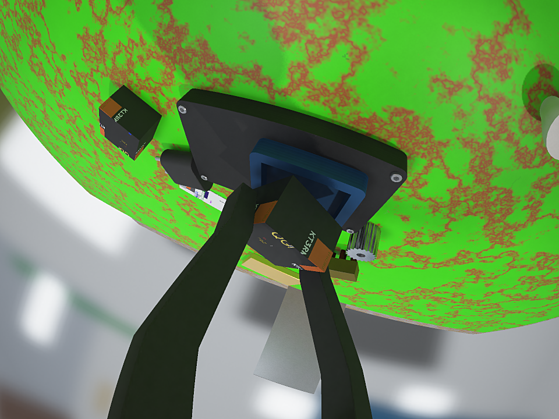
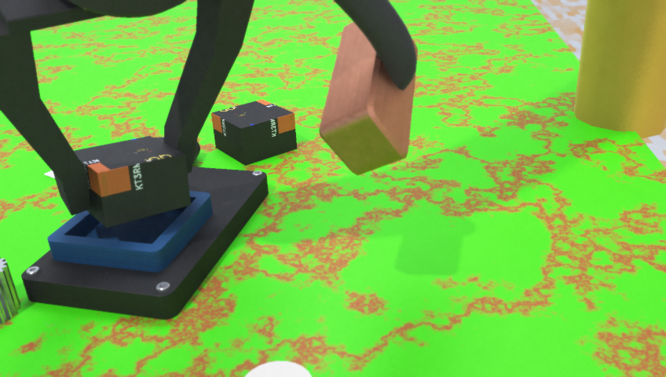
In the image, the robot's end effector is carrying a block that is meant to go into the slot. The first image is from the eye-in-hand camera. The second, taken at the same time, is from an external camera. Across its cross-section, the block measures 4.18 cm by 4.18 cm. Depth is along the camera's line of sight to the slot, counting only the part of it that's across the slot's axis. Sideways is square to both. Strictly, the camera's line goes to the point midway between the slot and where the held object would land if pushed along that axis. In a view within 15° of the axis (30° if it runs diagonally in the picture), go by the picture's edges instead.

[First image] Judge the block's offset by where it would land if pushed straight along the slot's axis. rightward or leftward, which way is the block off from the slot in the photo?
leftward
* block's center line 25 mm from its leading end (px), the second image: [126, 155]
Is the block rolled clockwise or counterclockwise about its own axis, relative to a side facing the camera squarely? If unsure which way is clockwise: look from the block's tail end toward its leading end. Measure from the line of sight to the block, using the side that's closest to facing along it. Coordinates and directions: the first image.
clockwise
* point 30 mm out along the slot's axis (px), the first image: [280, 248]
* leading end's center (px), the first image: [293, 208]
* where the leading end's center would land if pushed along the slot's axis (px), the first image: [296, 200]
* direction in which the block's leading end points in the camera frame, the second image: [0.02, 0.94, 0.35]
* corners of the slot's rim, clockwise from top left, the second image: [63, 234], [117, 190], [196, 197], [151, 244]
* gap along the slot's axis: 5.7 mm
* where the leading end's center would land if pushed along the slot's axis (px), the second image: [135, 213]
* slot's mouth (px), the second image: [133, 215]
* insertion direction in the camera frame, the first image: [0.35, -0.82, 0.45]
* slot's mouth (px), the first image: [299, 201]
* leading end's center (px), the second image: [133, 203]
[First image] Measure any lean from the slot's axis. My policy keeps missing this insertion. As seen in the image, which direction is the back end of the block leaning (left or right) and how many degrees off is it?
Left, 6.0 degrees
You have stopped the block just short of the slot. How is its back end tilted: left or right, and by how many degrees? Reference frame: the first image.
Left, 6.0°
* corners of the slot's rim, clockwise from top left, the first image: [261, 162], [351, 194], [326, 231], [261, 206]
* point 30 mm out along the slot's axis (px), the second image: [121, 160]
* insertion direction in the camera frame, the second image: [0.05, 0.89, 0.45]
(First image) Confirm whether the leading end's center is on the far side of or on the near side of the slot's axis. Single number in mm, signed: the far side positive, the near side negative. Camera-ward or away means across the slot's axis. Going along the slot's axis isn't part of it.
-0.3
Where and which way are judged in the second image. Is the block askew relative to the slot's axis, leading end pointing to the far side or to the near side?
near side
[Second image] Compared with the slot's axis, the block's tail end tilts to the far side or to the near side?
far side
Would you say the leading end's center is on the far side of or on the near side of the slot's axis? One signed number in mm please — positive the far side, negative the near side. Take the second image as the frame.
1.1
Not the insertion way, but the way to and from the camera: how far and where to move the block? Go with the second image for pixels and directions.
1.1 mm closer to the camera
